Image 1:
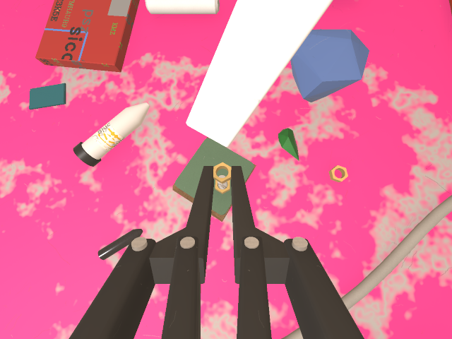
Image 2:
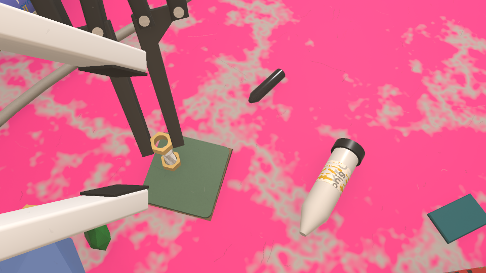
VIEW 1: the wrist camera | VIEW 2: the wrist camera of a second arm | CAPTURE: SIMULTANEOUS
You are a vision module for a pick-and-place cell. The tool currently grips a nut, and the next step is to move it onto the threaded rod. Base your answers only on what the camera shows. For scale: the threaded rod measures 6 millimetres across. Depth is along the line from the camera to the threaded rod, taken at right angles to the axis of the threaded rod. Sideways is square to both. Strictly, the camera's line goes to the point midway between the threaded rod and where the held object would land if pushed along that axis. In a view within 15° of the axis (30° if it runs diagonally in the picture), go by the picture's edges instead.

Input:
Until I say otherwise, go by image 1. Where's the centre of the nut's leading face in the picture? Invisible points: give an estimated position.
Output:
(222, 174)
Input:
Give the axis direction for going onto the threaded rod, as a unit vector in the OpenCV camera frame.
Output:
[0.02, 0.29, 0.96]
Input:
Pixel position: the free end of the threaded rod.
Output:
(221, 179)
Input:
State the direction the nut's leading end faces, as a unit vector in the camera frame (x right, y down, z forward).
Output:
[0.05, 0.29, 0.96]
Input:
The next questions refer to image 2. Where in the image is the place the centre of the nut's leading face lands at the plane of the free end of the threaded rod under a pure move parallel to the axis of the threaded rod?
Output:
(165, 152)
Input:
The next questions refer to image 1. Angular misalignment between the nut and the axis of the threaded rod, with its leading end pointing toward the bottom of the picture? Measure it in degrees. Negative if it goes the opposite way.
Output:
0
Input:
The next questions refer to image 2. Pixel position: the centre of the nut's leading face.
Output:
(162, 145)
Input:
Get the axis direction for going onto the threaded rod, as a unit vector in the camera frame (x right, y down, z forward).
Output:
[-0.01, 0.40, 0.91]
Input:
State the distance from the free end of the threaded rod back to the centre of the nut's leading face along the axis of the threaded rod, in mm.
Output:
9.1
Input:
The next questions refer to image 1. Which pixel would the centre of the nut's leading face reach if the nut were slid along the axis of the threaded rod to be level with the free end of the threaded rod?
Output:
(223, 178)
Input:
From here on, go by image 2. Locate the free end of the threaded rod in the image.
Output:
(166, 150)
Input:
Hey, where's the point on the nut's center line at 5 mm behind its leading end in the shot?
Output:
(160, 141)
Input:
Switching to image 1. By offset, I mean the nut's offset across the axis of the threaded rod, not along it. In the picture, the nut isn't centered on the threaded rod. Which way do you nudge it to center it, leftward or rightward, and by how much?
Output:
Leftward, 0.8 mm
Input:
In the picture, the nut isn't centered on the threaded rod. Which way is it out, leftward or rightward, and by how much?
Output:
Rightward, 0.8 mm
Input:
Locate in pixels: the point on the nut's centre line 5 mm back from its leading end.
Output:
(222, 171)
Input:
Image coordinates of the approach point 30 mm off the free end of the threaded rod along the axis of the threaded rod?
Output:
(219, 164)
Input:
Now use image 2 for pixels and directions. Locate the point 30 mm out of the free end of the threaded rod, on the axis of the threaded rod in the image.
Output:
(155, 126)
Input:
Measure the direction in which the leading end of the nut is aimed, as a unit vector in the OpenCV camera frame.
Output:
[-0.04, 0.41, 0.91]
